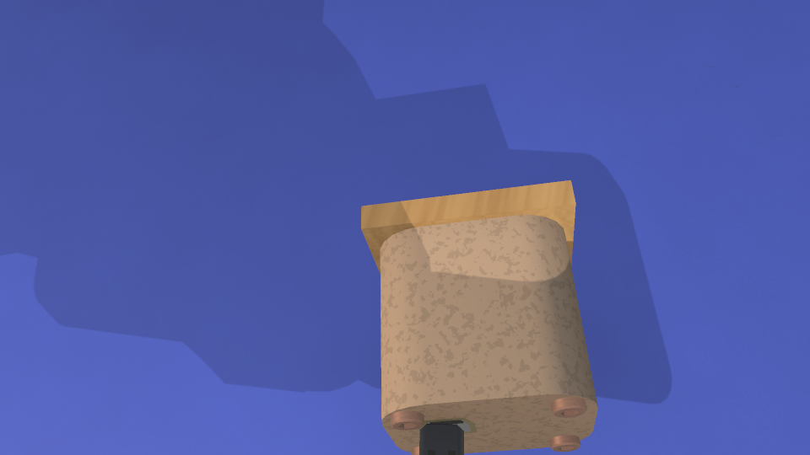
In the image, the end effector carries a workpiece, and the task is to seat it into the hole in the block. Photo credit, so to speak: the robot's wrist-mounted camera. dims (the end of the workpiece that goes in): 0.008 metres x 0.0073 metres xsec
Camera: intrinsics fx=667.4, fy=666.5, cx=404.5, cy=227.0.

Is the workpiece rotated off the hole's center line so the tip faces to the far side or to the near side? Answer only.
far side
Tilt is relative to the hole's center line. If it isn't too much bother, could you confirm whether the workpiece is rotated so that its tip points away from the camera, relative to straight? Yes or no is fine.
Yes
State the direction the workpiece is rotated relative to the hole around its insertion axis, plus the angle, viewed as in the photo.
clockwise, 7°
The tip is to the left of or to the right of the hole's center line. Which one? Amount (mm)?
left, 1.0 mm
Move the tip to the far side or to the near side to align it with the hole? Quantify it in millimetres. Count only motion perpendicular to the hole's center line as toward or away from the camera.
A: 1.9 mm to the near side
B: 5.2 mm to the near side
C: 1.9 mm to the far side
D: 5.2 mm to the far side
D
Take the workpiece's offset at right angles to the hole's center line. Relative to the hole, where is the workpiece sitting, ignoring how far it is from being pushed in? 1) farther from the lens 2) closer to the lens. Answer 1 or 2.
2
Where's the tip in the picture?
(441, 430)
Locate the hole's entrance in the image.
(446, 426)
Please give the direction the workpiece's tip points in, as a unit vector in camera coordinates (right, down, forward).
[0.04, -0.81, 0.58]
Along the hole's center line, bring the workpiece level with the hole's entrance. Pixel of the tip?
(441, 418)
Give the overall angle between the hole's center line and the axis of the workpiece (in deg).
4 deg
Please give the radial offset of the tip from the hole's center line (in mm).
5.3 mm
